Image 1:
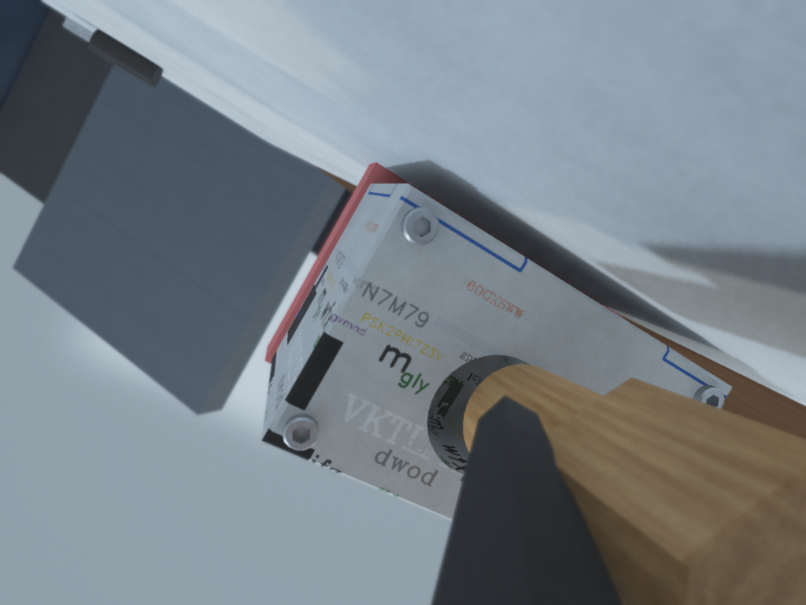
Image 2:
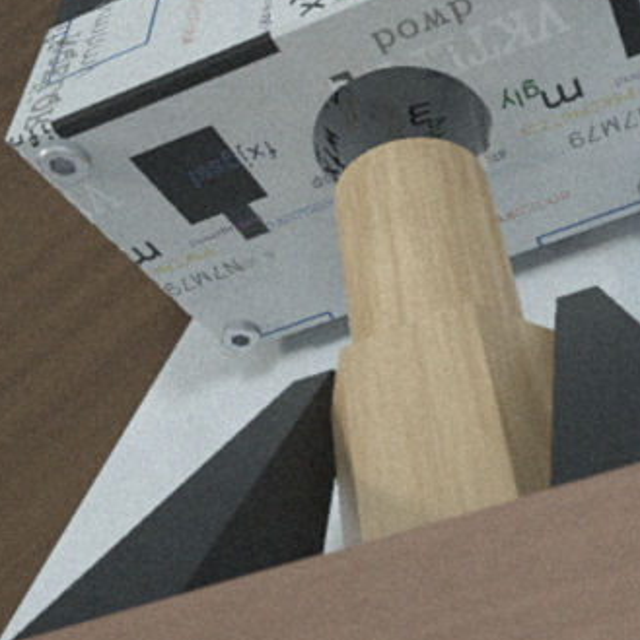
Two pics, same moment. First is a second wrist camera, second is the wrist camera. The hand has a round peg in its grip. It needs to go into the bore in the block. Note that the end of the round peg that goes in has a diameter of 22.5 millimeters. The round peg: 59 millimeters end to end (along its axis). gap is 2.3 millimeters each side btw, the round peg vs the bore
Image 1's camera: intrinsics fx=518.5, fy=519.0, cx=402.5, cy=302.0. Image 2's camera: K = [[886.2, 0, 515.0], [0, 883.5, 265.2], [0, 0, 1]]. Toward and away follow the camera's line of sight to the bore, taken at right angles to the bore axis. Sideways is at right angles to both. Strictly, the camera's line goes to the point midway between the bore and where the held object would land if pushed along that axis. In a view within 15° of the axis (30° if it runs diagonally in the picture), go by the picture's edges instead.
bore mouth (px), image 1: (490, 417)
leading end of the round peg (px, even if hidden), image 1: (513, 418)
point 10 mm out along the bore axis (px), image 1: (510, 440)
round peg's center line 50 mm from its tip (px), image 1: (727, 571)
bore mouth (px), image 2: (405, 142)
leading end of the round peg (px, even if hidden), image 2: (409, 184)
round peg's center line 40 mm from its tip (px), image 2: (457, 423)
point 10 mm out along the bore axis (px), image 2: (409, 187)
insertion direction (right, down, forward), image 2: [-0.14, -0.72, 0.68]
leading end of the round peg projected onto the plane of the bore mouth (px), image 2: (407, 159)
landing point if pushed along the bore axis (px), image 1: (502, 406)
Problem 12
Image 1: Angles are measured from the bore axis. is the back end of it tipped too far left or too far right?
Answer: right
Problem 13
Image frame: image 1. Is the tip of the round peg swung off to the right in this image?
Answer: No.
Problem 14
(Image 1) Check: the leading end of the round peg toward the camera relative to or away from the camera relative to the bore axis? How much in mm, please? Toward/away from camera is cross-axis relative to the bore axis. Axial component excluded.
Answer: 0.0 mm
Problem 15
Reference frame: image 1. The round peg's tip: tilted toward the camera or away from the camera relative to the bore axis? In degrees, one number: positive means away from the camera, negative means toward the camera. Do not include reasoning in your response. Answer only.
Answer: 4.3
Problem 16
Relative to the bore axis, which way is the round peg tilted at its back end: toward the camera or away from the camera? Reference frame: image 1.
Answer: toward
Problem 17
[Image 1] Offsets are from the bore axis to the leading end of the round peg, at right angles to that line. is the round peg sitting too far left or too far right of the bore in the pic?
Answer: too far right
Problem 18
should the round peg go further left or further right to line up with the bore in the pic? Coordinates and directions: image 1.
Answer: further left
